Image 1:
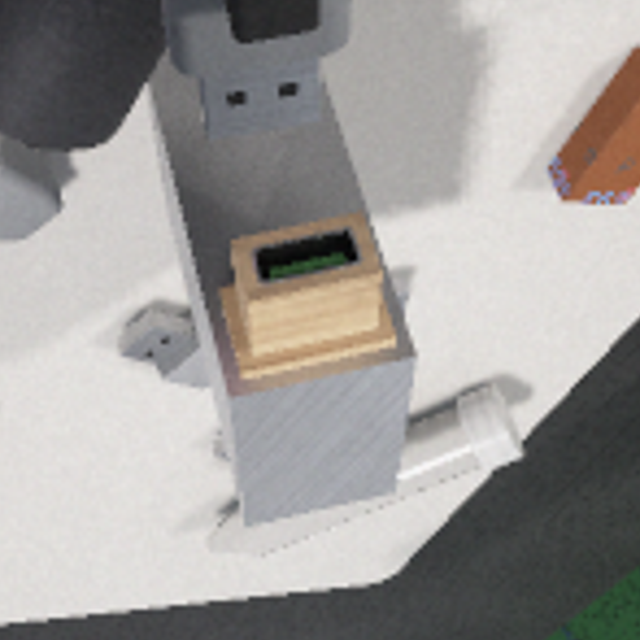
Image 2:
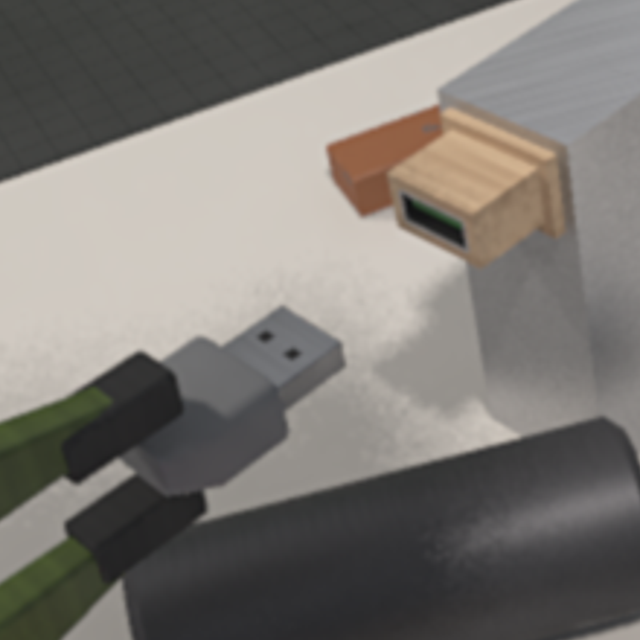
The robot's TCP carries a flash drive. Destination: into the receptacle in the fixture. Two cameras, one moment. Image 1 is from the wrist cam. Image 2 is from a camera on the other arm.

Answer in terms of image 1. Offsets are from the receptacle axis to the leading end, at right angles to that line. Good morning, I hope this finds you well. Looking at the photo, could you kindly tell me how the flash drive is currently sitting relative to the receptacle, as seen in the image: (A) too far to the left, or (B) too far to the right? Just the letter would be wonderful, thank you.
A

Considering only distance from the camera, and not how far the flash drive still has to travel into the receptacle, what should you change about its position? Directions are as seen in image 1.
Move it farther from the camera

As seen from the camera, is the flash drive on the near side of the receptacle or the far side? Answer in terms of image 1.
near

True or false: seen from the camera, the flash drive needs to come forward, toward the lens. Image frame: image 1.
False
